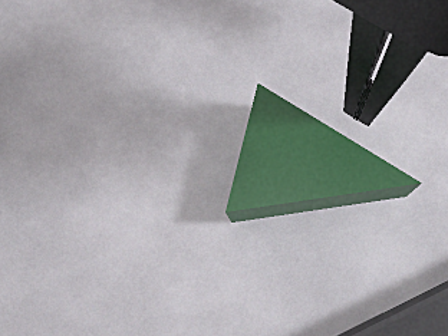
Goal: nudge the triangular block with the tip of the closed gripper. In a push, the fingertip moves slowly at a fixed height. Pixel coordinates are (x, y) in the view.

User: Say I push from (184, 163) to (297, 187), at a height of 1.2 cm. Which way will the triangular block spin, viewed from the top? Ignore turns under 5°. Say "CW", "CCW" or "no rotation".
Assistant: CCW
